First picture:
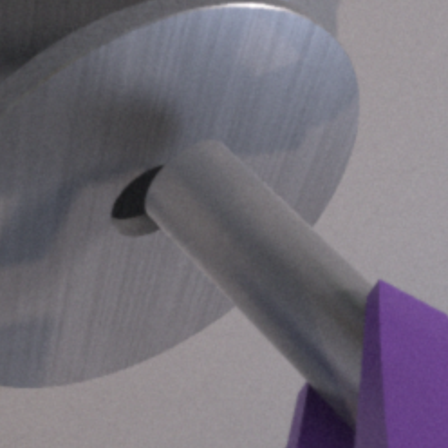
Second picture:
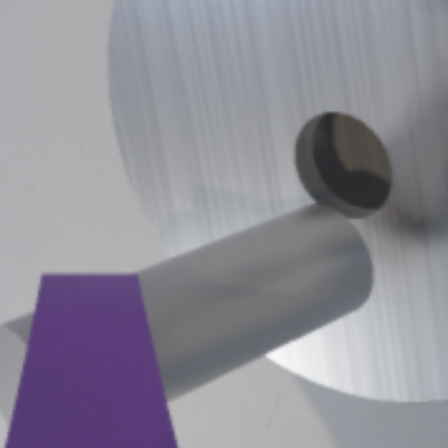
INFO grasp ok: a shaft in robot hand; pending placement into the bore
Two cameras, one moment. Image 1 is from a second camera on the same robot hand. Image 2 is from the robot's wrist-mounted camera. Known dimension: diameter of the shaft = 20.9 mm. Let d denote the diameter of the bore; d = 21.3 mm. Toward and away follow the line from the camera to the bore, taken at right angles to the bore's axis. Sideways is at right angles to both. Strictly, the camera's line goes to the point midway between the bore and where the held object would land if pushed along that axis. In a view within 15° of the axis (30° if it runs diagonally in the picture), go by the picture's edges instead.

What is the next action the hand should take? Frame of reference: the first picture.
Swing the shaft's back end 5° to the left and 6° nearer to the camera, pivoting on its tip. Move the shaft 8.0 mm to the left and 12.4 mm further from the camera. Then guide it straight in.
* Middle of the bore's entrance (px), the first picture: (155, 200)
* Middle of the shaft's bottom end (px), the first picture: (187, 180)
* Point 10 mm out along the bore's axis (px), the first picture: (178, 230)
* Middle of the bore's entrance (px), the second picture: (341, 166)
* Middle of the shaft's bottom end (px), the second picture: (327, 258)
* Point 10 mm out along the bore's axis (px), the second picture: (310, 182)
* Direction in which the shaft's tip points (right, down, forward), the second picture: [0.83, -0.23, 0.50]
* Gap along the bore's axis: 10.1 mm
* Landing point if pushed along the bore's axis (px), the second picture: (357, 239)
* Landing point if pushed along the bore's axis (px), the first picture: (162, 150)
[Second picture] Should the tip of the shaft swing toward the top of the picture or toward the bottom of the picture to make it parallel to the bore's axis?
Up
